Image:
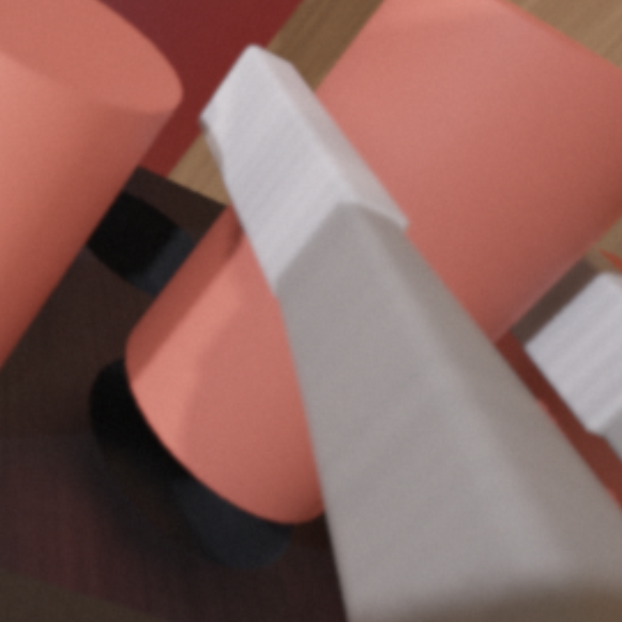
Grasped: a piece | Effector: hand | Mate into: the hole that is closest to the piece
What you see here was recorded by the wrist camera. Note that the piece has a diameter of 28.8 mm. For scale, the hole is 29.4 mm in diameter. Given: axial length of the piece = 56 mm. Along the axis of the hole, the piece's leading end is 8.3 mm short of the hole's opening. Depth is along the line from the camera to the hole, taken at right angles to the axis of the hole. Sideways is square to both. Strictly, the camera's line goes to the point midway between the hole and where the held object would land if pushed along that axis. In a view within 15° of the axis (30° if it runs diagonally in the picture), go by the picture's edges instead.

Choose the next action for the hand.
It's lined up and straight, so slide it straight in.
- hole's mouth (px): (190, 451)
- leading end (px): (228, 408)
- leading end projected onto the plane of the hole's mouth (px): (191, 451)
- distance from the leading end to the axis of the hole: 0.2 mm
